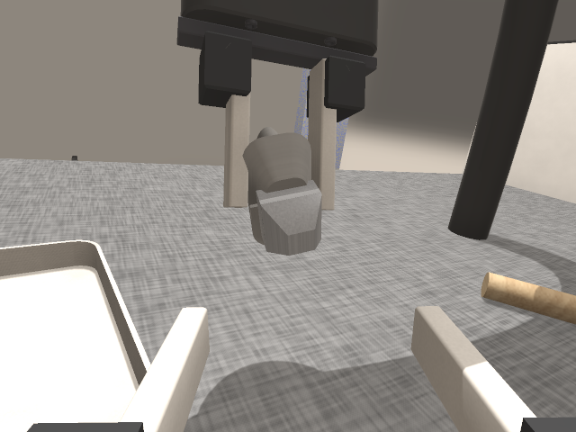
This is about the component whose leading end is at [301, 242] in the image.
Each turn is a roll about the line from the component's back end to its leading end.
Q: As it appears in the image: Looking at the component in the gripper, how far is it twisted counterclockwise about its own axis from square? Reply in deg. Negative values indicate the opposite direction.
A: 16

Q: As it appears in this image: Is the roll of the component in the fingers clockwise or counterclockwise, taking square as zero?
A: Counterclockwise

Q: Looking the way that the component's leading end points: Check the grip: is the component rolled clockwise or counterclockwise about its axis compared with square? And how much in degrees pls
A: 16 degrees clockwise

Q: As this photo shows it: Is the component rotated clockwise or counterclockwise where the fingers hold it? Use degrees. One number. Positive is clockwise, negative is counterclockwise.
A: -16
